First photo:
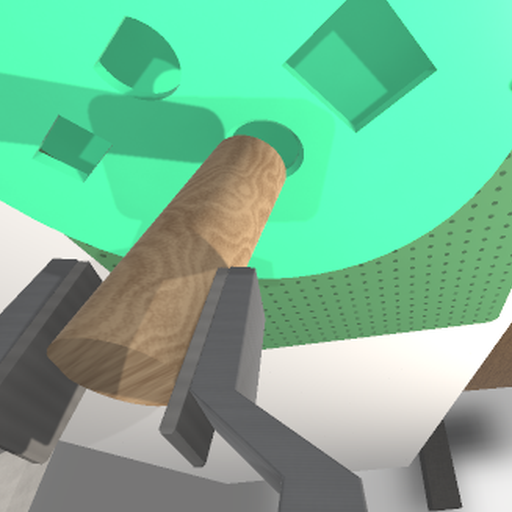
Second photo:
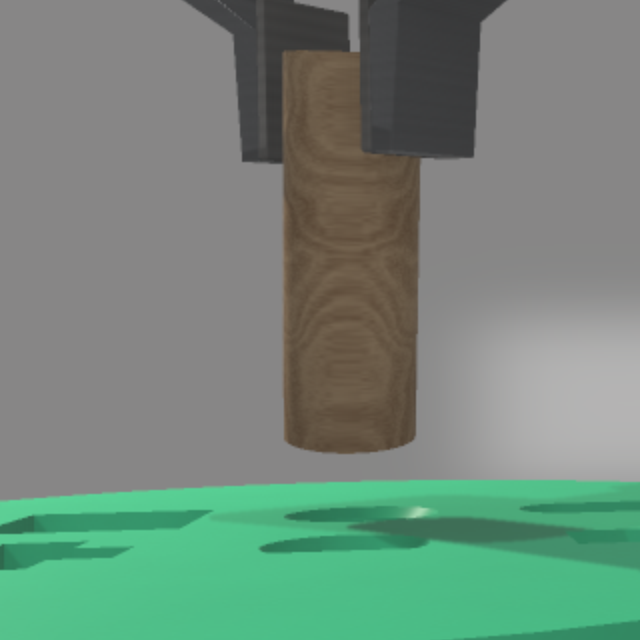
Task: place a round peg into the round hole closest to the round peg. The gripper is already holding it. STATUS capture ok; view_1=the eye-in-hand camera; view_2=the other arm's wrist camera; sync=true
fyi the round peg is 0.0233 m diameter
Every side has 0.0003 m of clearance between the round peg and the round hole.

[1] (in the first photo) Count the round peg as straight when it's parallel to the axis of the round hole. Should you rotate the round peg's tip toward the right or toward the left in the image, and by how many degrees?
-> Toward the left, 12°
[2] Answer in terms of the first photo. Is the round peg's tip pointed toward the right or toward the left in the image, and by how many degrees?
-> Toward the right, 12°
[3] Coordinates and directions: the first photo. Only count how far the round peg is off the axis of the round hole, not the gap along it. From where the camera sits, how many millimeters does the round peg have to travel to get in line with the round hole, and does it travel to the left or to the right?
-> 3.9 mm, to the right
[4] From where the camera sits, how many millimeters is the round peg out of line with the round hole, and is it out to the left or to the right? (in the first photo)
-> 3.9 mm, to the left
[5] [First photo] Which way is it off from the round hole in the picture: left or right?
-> Left
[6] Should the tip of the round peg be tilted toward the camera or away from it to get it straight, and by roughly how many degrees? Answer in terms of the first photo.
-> Toward the camera, 6°
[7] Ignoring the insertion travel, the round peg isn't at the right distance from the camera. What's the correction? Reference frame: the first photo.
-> Move it farther from the camera.
